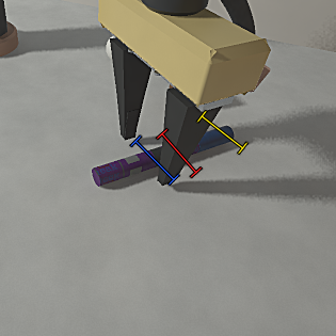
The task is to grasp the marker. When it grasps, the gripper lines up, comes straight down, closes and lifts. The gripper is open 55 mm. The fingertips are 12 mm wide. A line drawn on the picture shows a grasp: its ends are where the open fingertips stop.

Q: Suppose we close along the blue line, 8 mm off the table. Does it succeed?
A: Yes.
